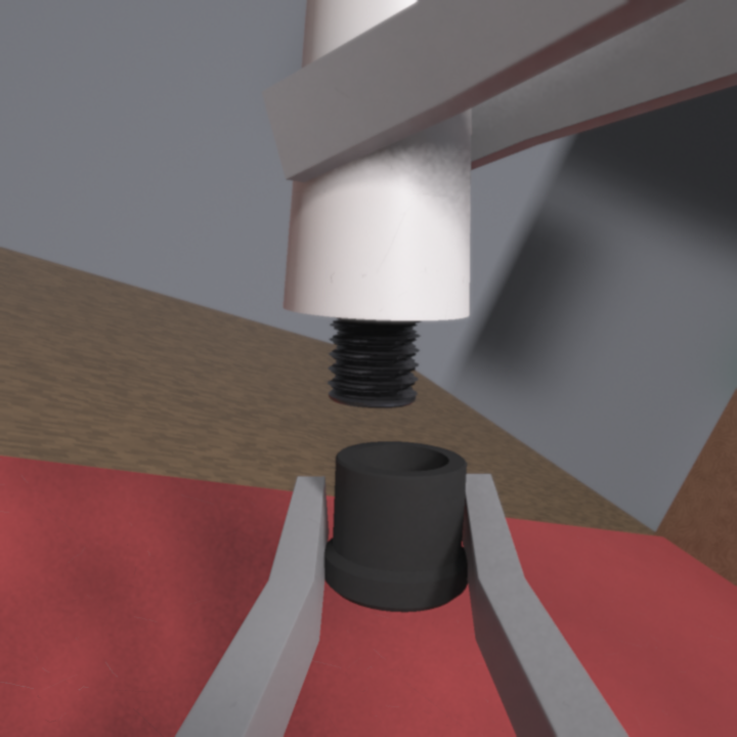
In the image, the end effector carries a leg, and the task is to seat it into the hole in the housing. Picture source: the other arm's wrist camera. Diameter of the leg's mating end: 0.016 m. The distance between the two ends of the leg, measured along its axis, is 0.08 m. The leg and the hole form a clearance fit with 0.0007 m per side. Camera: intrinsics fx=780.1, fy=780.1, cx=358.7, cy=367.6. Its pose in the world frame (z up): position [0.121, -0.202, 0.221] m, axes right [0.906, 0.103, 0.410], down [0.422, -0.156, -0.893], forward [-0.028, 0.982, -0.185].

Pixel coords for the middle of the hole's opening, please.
(401, 457)
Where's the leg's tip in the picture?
(371, 399)
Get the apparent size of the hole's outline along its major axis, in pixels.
96 px
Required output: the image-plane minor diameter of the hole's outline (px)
26 px
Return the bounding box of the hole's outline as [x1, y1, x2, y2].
[353, 444, 449, 471]
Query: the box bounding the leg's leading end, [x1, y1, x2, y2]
[330, 391, 413, 408]
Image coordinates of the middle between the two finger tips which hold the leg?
(339, 151)
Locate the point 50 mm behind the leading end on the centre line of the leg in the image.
(384, 102)
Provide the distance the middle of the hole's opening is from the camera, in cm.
14.2 cm
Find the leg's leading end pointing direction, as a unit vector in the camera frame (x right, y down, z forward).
[-0.04, 0.99, 0.16]
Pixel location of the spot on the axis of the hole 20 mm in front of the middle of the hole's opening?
(406, 348)
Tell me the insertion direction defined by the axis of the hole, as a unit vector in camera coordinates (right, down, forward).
[-0.04, 0.99, 0.16]
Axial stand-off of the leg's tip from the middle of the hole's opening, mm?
11.1 mm
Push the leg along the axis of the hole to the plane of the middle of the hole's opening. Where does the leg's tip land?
(369, 460)
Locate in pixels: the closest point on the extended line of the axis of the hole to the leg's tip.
(404, 397)
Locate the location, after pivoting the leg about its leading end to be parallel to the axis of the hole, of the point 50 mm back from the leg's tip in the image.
(384, 102)
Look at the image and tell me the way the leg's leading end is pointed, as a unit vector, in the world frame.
[0.37, 0.00, -0.93]
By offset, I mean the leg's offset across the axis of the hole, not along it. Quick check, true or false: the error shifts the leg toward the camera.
True
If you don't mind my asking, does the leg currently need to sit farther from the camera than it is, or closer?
farther
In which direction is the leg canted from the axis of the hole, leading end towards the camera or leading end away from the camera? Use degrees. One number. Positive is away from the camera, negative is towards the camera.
0
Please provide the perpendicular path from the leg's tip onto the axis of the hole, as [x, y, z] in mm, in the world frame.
[5.1, 3.6, 2.1]
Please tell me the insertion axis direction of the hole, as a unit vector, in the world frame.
[0.37, 0.00, -0.93]
